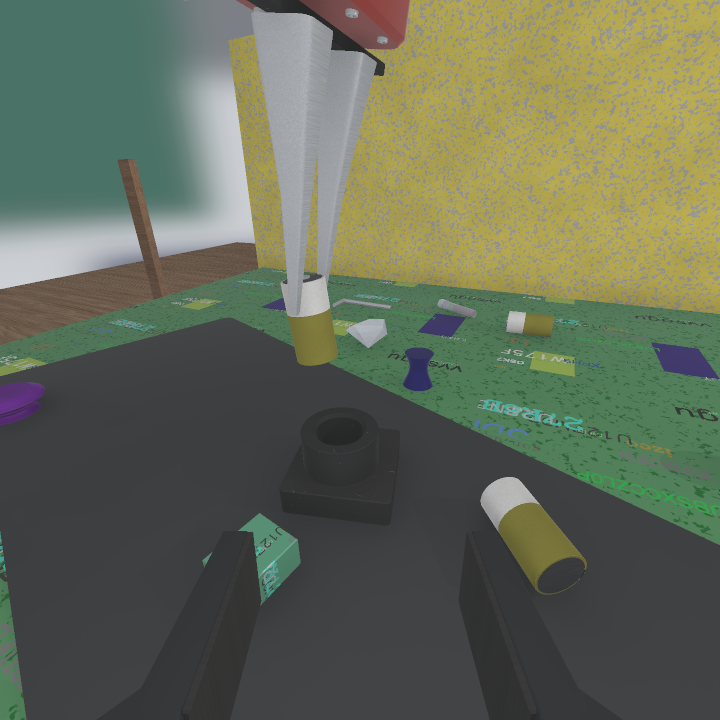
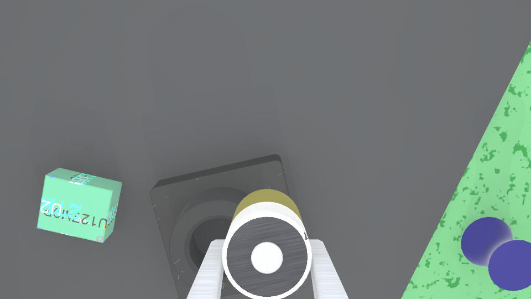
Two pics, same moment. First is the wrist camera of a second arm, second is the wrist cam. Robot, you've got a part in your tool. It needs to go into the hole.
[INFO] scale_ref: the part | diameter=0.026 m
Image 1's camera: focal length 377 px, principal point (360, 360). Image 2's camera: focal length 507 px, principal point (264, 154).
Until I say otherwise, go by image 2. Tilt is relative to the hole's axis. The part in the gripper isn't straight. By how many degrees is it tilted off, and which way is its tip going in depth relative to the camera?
7°, tip away from the camera
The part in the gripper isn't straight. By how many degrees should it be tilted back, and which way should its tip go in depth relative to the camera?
7°, tip toward the camera
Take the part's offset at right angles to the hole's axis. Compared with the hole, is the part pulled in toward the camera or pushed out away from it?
Pulled in
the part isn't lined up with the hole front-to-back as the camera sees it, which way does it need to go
back, away from the camera
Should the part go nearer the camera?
No
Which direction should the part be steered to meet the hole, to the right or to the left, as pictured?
It should be steered to the left.
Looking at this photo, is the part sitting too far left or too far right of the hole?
It's sitting too far right.
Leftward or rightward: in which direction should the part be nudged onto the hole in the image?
Leftward
